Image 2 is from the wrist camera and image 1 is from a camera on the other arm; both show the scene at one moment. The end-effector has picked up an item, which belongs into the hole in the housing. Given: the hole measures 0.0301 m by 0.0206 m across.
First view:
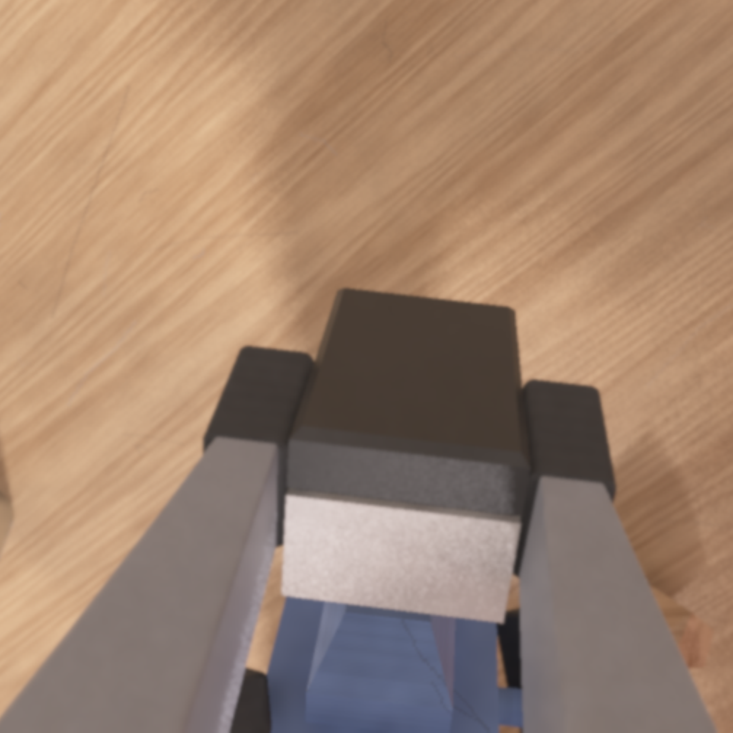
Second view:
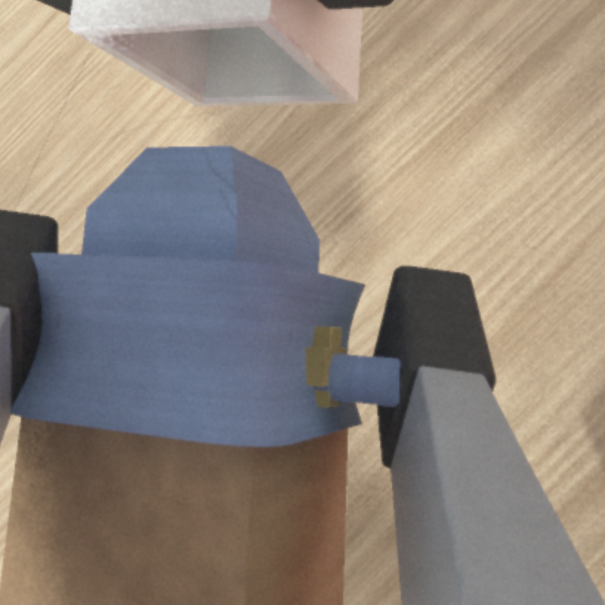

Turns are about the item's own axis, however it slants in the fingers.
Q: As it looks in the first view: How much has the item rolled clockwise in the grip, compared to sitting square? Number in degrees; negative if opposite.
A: 25
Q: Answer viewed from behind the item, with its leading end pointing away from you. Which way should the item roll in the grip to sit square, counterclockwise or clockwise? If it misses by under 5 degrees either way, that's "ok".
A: Clockwise
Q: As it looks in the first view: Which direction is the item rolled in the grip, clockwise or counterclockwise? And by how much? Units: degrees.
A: Clockwise, 25 degrees
